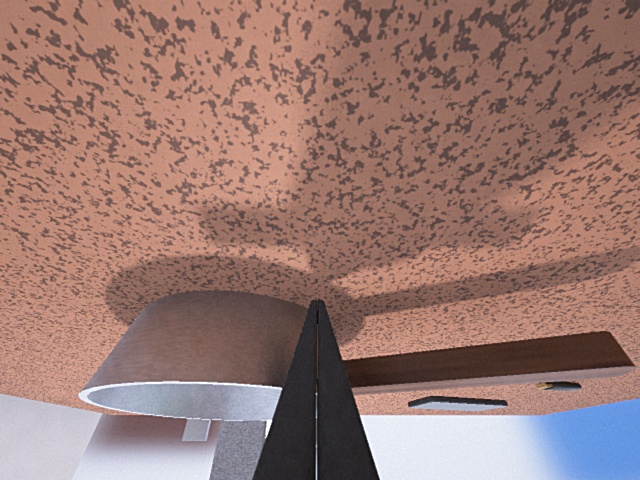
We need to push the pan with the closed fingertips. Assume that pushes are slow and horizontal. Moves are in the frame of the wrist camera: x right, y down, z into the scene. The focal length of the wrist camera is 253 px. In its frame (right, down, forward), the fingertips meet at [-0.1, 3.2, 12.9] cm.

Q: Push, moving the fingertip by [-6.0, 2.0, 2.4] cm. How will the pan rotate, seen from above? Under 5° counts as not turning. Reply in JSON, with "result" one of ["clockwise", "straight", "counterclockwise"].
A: {"result": "counterclockwise"}

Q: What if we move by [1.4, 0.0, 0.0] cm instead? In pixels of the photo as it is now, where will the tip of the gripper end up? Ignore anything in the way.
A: [345, 302]

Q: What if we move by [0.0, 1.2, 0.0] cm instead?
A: [317, 325]

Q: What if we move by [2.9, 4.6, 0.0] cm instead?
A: [374, 393]

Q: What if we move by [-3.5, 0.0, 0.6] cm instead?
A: [252, 299]
